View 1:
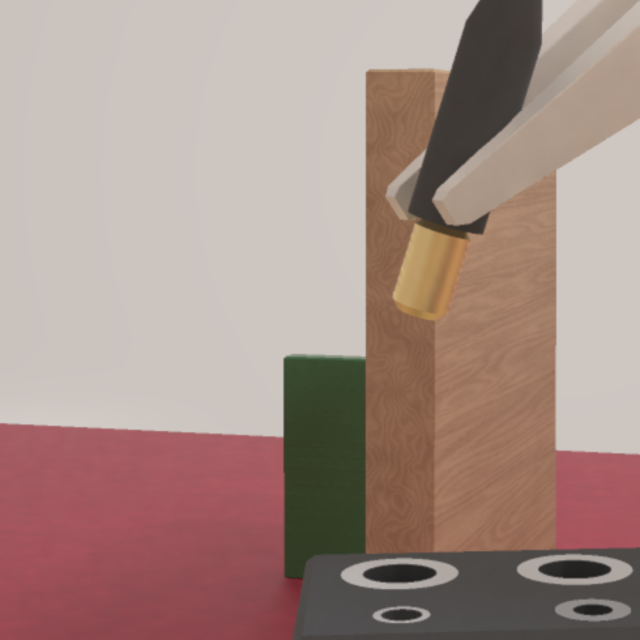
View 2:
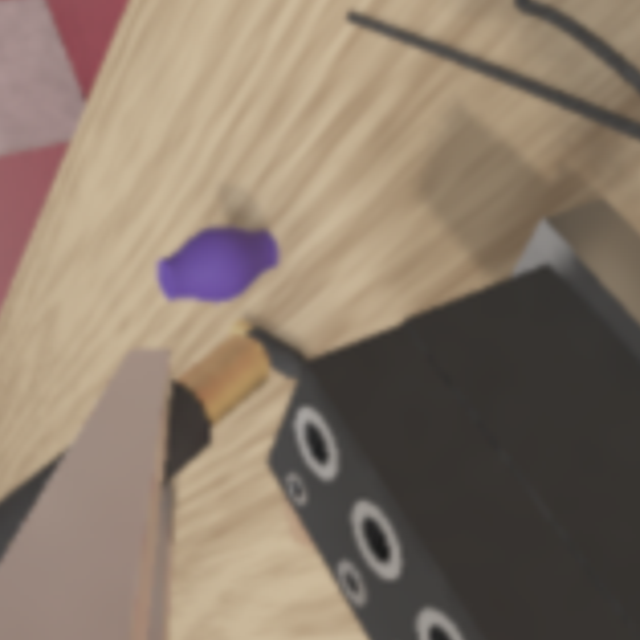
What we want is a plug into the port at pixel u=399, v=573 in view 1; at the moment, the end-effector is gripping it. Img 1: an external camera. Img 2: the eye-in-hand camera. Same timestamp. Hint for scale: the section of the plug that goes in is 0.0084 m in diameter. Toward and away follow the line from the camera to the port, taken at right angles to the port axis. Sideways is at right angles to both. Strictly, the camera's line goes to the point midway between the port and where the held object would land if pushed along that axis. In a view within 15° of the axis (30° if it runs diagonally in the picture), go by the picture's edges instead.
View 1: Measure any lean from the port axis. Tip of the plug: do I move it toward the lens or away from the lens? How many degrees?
Toward the lens, 3°
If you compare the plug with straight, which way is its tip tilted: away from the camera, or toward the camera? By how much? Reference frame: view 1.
Away from the camera, 3 degrees
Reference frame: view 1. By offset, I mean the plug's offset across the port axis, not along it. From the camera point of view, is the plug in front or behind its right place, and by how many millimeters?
Behind, 46.7 mm
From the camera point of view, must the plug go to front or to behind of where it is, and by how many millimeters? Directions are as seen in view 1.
To front, 46.7 mm
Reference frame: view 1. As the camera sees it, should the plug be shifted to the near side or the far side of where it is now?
the near side
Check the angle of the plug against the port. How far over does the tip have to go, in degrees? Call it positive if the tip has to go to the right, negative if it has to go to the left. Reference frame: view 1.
+17°
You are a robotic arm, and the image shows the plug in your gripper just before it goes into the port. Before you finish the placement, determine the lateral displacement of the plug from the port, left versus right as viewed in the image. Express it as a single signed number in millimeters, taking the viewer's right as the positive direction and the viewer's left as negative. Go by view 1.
+2.3 mm
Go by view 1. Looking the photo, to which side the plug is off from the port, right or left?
Right
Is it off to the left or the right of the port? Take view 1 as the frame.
right
